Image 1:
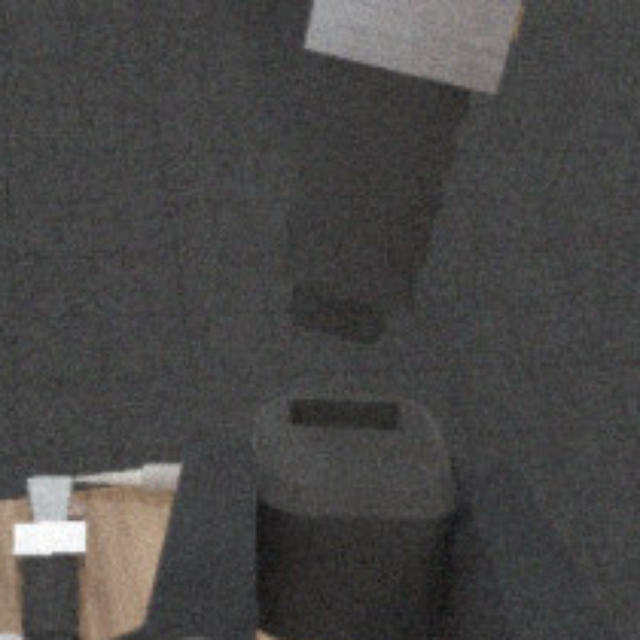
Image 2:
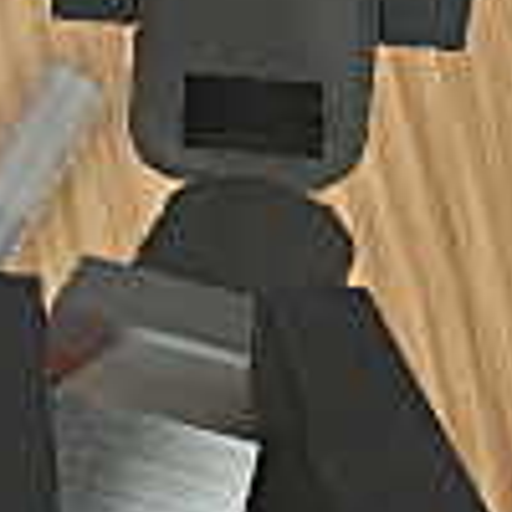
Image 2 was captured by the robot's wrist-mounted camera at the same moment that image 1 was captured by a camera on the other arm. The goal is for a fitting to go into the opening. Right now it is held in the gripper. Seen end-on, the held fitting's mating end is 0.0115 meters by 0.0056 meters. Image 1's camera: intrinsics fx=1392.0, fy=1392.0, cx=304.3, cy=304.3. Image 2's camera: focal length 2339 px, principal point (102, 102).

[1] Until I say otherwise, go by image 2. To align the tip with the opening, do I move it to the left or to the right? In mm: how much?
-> 1.2 mm left

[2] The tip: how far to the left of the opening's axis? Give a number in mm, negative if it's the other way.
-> -1.2

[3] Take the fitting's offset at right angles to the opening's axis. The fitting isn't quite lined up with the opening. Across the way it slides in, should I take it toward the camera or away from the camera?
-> toward

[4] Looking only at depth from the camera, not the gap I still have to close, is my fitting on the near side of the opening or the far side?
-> It's on the far side.

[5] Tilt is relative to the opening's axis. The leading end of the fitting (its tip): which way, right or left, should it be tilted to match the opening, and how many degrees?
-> Left, 9°

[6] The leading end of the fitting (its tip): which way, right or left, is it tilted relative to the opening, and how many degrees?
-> Right, 9°

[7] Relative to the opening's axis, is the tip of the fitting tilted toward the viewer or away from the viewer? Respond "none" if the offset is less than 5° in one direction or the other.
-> none

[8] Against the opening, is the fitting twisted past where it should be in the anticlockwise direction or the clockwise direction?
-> clockwise

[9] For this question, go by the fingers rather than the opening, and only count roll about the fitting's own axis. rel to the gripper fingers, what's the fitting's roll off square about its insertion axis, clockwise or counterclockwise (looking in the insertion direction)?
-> clockwise

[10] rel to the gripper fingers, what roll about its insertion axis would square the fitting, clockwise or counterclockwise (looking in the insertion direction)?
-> counterclockwise
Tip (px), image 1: (334, 328)
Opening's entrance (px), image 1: (346, 414)
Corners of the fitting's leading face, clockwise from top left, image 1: (296, 311), (374, 331), (372, 345), (292, 325)
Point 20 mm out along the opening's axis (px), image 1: (361, 253)
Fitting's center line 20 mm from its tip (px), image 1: (373, 170)
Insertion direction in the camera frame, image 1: [-0.07, 0.93, 0.36]
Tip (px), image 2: (267, 213)
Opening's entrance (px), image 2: (254, 115)
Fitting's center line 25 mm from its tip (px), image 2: (221, 314)
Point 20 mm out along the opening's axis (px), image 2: (253, 188)
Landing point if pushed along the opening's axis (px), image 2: (267, 183)
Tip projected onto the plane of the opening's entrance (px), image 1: (328, 390)

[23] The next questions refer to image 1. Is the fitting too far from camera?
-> Yes

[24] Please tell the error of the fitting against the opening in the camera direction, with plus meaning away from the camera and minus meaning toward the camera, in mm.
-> +6.3 mm
